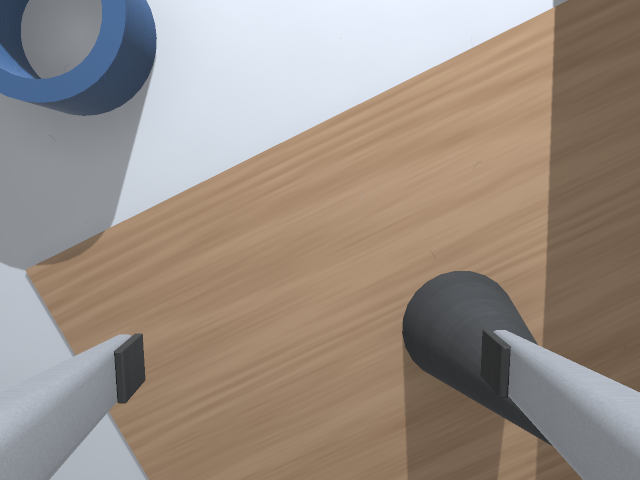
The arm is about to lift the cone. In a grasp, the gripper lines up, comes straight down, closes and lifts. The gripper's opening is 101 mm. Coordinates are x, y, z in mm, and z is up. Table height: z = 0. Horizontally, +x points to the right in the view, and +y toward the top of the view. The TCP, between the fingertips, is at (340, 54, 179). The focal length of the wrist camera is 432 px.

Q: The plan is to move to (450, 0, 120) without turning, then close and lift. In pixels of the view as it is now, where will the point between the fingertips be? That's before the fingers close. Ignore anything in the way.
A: (557, 416)

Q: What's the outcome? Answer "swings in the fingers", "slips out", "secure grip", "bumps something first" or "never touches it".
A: secure grip
